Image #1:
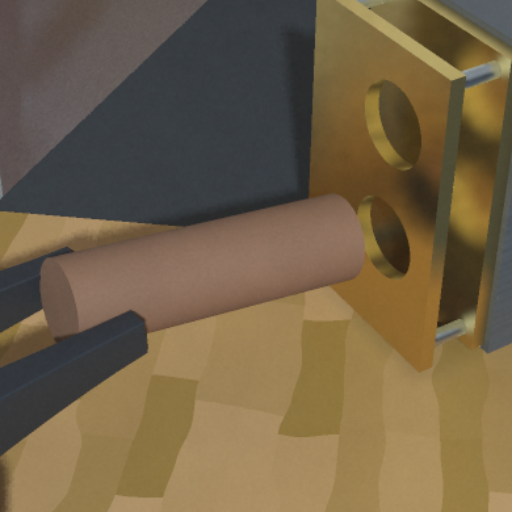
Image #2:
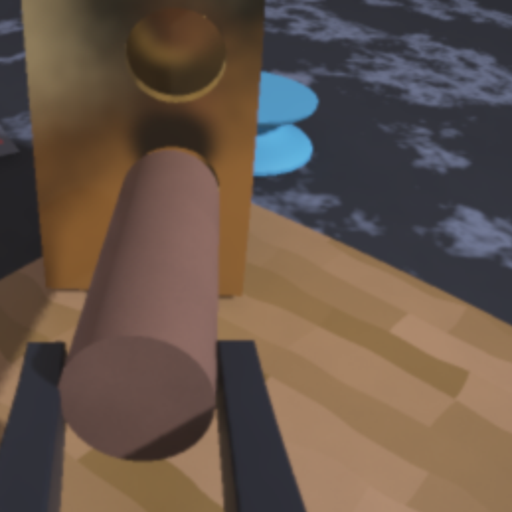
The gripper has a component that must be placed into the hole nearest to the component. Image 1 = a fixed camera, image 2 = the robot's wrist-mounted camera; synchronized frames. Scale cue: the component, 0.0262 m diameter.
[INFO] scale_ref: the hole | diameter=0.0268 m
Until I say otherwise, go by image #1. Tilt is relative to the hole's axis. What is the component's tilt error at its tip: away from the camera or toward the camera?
The tip is off by 4° away from the camera.
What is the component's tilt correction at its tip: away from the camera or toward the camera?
The tip needs 4° toward the camera.
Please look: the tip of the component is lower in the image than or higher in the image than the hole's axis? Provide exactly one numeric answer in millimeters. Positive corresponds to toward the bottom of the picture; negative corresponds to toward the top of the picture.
-4.9
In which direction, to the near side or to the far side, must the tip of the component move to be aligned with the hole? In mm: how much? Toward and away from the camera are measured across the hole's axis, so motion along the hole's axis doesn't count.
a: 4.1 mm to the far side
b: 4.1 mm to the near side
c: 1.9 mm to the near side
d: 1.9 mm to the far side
a
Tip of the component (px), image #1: (339, 236)
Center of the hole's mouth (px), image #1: (383, 237)
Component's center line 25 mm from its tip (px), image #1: (266, 254)
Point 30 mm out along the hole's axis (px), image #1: (300, 269)
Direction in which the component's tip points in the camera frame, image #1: [0.88, -0.19, 0.44]
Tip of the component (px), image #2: (170, 196)
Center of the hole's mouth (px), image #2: (173, 189)
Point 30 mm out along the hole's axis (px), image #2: (169, 244)
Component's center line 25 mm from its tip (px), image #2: (163, 235)
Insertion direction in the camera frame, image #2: [0.11, -0.66, 0.74]
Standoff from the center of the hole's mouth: 16.1 mm
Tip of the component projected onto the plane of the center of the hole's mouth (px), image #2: (172, 169)
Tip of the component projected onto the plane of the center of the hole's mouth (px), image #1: (383, 220)
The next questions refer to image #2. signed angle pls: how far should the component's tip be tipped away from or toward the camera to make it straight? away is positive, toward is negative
-7°
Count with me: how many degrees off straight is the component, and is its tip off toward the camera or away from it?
7 degrees, away from the camera.
